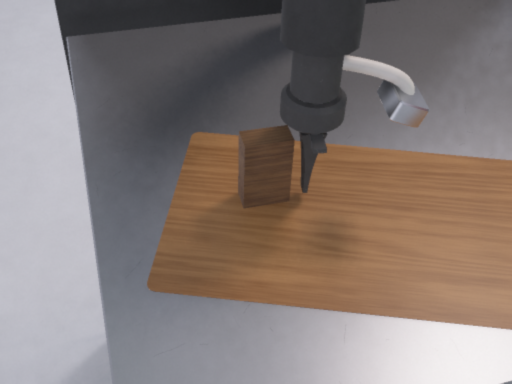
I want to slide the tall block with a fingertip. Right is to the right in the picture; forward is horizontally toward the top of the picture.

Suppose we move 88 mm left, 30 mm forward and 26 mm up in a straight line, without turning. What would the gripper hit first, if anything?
The tall block
